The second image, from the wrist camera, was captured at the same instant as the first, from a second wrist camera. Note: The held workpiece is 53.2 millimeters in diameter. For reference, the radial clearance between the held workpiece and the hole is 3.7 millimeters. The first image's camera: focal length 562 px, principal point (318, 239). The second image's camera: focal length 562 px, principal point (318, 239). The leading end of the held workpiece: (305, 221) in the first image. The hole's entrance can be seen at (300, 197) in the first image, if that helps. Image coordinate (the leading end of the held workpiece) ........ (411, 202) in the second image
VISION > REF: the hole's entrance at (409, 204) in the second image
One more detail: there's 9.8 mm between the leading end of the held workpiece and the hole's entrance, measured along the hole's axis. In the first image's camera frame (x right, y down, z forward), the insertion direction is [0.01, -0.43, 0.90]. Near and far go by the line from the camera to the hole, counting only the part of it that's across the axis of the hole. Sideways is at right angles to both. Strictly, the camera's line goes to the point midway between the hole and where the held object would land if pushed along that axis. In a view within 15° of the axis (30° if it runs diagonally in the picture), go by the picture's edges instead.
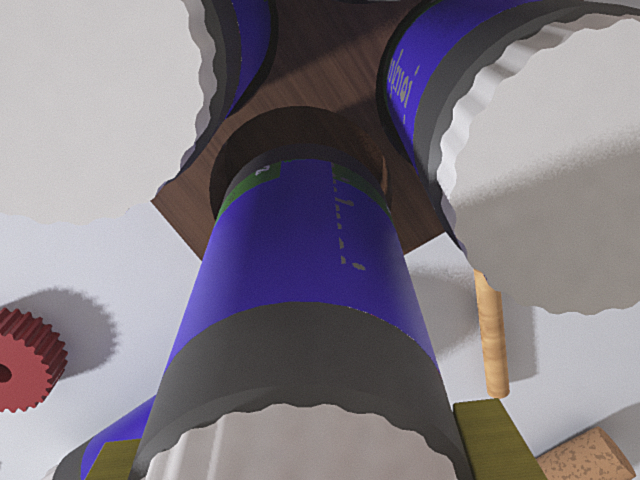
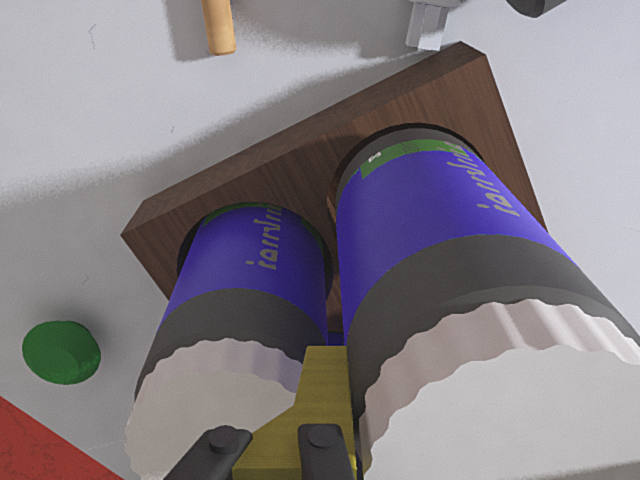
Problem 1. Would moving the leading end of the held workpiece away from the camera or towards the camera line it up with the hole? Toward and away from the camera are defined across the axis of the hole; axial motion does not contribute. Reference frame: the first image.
Towards
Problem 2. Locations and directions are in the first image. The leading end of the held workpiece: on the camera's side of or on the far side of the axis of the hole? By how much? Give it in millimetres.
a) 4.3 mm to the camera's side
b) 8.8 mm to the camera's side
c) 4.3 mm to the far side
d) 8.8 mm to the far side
c
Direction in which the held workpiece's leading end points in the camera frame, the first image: [-0.02, -0.46, 0.89]
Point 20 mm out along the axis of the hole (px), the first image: (298, 221)
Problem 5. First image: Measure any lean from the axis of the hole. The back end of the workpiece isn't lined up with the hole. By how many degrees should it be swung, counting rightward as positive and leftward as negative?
-2°
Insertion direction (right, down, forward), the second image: [-0.02, -0.45, 0.89]
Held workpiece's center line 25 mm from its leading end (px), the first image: (304, 260)
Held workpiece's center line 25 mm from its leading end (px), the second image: (423, 232)
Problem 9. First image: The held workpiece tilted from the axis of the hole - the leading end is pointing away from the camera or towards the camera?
Towards
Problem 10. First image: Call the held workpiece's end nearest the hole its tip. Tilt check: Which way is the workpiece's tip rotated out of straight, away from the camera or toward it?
The tip is rotated 2° toward the camera.
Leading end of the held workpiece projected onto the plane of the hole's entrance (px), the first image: (306, 210)
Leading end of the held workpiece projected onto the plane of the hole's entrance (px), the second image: (407, 192)
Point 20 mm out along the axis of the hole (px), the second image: (419, 227)
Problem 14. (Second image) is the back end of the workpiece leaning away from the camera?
no
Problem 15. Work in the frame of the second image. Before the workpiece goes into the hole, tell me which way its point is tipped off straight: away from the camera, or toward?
Away
